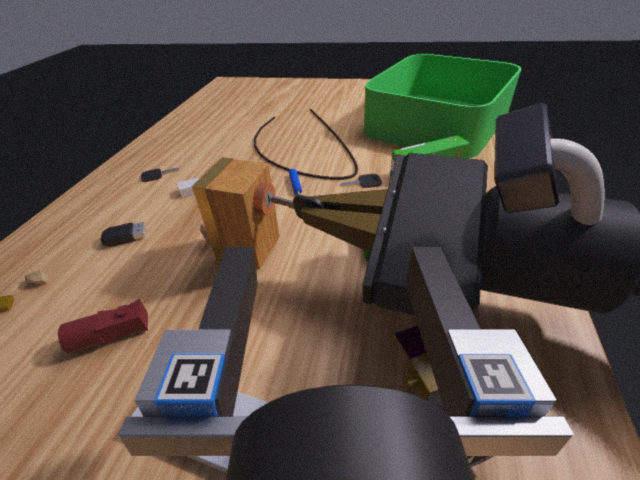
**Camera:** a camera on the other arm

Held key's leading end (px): (270, 199)
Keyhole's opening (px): (268, 199)
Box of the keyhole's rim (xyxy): [267, 194, 270, 204]
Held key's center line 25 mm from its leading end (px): (298, 206)
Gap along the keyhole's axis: 1.7 mm
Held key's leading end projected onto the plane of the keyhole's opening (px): (268, 199)
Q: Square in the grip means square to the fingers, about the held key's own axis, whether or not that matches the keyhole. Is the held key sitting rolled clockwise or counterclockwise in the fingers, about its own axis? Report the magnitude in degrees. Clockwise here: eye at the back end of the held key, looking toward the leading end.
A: Hard to tell from this view: probably between 37° clockwise and 9° counterclockwise. I'd look again from closer, or from another side.
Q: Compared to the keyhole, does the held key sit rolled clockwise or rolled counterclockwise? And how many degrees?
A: Unclear from this view: probably between 9° clockwise and 37° counterclockwise. I'd look again from closer, or from another side.
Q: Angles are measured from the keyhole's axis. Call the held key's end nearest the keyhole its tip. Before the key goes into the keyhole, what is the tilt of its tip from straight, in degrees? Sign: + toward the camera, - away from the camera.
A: -6°
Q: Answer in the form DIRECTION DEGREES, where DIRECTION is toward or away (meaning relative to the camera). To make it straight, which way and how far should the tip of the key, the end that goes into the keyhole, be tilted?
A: toward 6
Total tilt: 8°
